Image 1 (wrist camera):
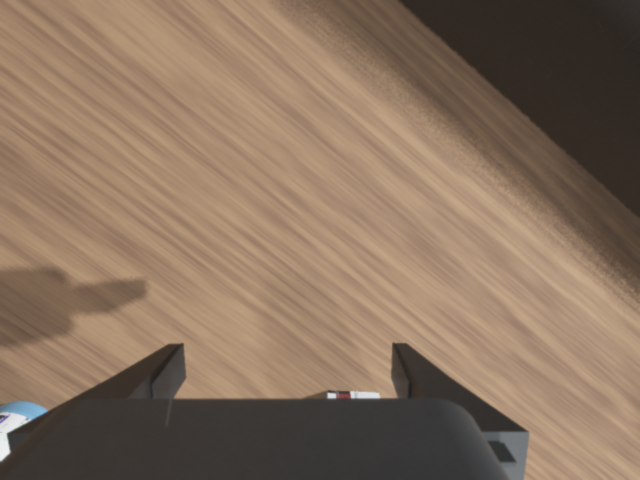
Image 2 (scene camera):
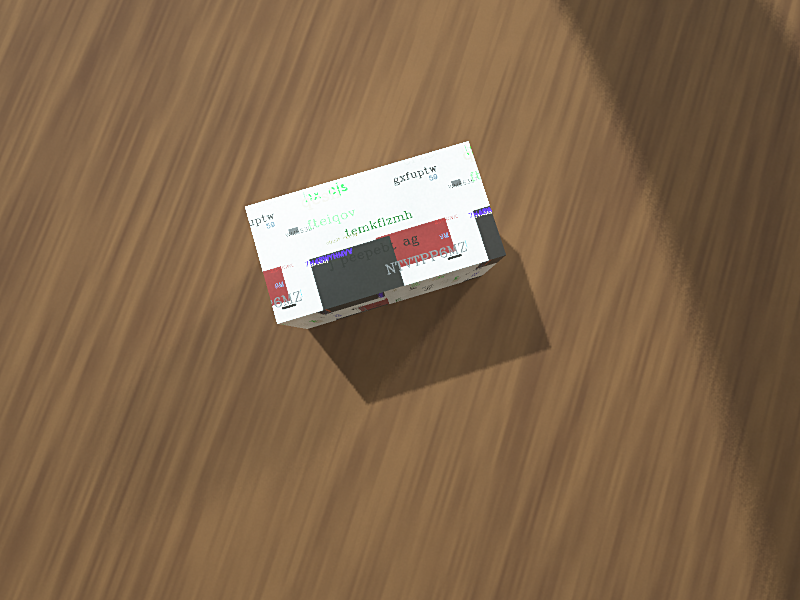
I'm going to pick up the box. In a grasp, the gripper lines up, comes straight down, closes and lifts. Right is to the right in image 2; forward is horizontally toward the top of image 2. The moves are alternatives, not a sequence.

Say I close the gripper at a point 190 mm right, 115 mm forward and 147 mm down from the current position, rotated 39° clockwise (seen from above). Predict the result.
A finger hits the box on the way in.

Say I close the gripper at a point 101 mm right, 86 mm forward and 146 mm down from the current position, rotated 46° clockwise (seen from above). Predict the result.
It slips out as the fingers close.
